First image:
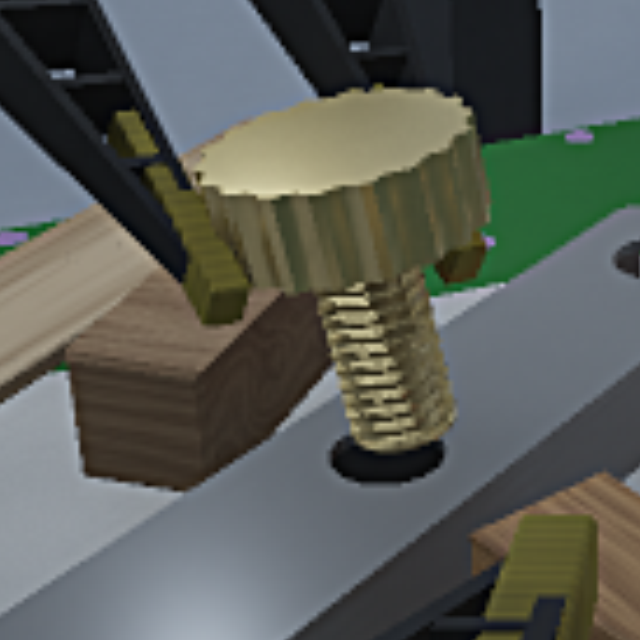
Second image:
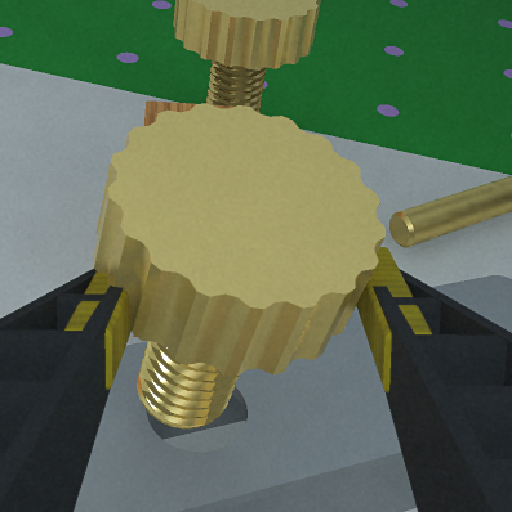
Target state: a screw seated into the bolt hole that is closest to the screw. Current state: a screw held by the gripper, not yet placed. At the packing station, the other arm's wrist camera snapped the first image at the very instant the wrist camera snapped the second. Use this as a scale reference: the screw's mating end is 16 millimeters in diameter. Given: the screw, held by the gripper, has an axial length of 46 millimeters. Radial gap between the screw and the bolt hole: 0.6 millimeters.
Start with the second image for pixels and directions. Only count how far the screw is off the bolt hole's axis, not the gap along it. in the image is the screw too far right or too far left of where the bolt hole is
too far left

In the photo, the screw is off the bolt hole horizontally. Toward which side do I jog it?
The right side

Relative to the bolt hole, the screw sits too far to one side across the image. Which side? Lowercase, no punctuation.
left

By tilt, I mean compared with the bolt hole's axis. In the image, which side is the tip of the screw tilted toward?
Left

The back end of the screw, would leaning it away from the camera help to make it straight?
Yes
